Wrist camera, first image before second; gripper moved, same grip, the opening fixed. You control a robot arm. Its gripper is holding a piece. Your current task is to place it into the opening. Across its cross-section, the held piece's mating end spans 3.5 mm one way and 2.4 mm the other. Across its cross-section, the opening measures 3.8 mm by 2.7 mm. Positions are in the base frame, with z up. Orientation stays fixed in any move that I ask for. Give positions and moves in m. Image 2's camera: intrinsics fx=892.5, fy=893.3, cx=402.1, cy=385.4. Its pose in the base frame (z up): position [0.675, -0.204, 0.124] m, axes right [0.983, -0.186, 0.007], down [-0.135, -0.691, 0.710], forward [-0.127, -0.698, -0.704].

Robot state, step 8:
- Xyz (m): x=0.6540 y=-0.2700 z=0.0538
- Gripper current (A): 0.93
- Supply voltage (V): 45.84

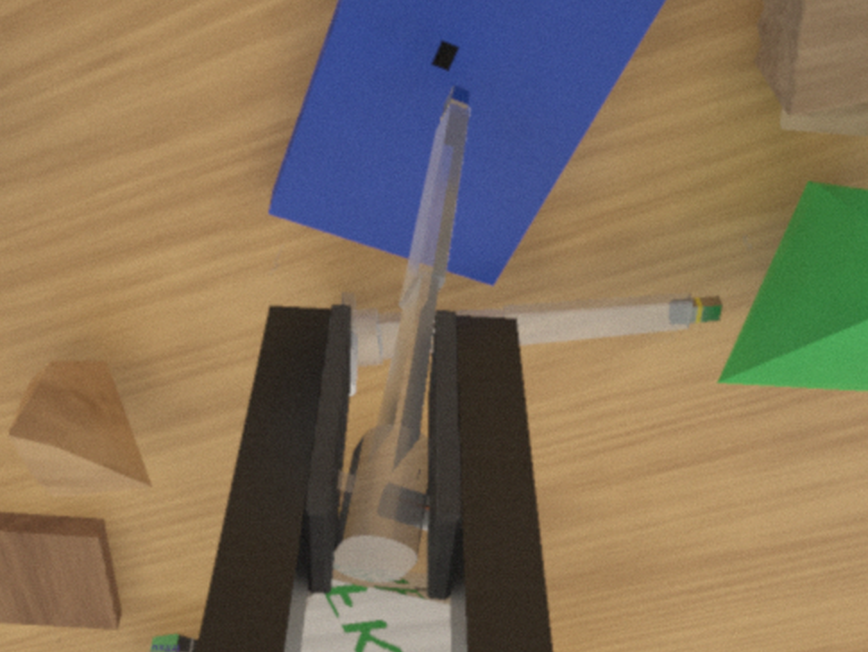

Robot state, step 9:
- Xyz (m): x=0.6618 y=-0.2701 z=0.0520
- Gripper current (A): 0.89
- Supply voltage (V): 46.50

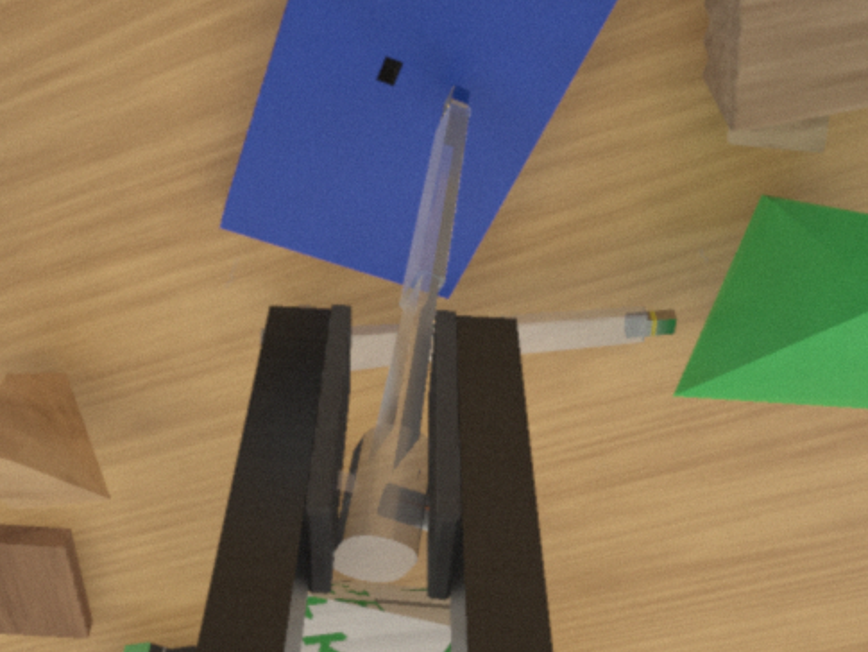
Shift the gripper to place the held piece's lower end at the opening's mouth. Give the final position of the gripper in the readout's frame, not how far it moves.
x=0.6531 y=-0.2658 z=0.0496

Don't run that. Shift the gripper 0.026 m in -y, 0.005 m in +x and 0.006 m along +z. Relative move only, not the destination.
x=0.0050 y=-0.0260 z=0.0060
